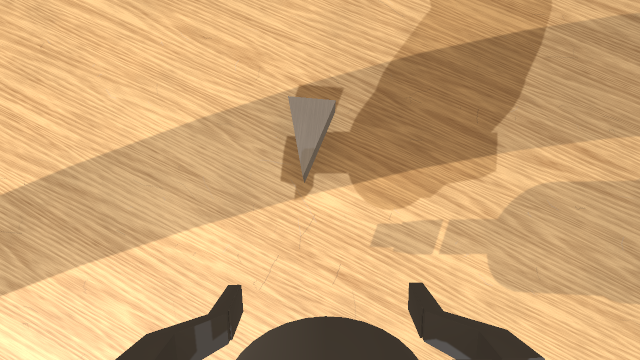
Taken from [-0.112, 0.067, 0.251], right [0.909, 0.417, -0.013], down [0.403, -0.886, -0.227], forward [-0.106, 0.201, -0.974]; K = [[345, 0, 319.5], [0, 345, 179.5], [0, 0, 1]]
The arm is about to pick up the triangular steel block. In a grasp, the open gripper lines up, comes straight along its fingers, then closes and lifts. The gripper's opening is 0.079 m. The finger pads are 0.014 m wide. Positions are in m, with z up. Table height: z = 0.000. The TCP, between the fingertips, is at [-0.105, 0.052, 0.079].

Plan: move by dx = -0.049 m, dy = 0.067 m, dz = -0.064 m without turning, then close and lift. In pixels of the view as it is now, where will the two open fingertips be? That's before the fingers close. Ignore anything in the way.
[246, 168] and [357, 166]

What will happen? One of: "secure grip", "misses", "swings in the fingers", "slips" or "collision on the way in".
secure grip

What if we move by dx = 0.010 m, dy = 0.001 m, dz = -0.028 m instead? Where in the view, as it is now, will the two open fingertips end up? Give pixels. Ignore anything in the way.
[270, 299] and [413, 297]

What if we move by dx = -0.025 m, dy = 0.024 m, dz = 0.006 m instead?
[216, 228] and [380, 225]

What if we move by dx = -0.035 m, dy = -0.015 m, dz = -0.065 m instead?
[208, 285] and [328, 284]

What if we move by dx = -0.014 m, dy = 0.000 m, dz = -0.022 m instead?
[229, 282] and [374, 280]

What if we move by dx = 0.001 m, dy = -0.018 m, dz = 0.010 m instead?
[219, 340] and [400, 337]

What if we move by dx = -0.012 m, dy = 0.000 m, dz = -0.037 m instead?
[238, 282] and [373, 280]

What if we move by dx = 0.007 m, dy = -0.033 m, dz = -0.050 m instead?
[246, 348] and [379, 346]
